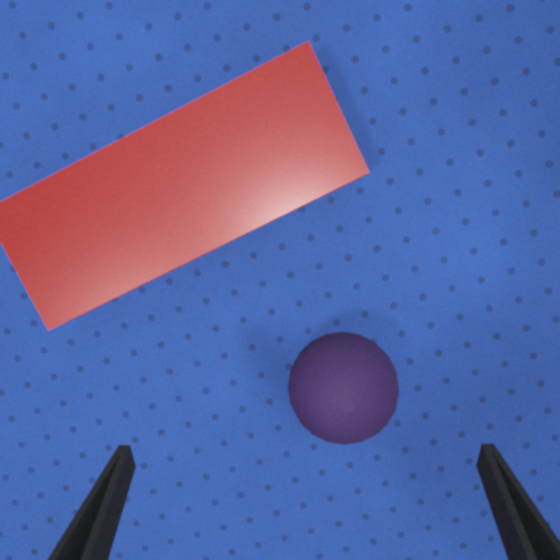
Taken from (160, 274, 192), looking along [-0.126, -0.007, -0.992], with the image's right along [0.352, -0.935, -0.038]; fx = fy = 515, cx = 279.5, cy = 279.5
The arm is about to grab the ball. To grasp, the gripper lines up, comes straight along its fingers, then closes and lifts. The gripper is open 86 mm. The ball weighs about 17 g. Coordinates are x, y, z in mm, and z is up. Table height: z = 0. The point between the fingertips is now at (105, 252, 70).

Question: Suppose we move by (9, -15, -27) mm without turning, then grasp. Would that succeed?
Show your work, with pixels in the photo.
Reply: Open fingertips: (218, 405) and (508, 403)
Their height above the table: 43 mm
Way in: clear.
Between the pads: nothing. They close 4 mm short of it.
Answer: No

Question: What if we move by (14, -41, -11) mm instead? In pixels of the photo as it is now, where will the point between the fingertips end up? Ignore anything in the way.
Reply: (464, 444)

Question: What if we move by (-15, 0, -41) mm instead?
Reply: (286, 439)
